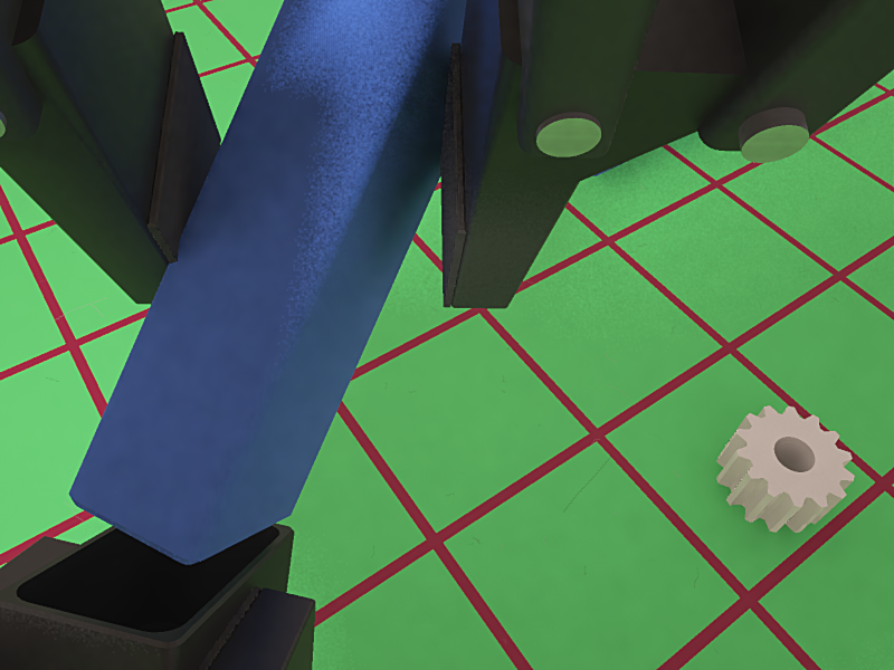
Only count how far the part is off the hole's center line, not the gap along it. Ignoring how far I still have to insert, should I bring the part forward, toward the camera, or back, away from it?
I should bring it back.
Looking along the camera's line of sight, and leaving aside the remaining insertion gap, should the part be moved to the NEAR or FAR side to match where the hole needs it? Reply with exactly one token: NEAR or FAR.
FAR
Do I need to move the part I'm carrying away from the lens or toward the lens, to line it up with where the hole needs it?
I need to move it away from the lens.
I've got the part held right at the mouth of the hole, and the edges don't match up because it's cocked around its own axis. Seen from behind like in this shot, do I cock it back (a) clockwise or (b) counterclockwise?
b
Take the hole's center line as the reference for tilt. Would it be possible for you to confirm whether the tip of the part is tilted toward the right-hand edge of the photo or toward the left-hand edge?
It is tilted toward the left-hand edge.
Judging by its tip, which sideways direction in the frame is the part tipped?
Left
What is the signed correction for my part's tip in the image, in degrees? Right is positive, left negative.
16°
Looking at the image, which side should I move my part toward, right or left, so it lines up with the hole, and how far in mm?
Left, 2 mm
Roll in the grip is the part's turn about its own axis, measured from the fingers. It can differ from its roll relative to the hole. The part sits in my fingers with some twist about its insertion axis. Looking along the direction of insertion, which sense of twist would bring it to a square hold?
Counterclockwise
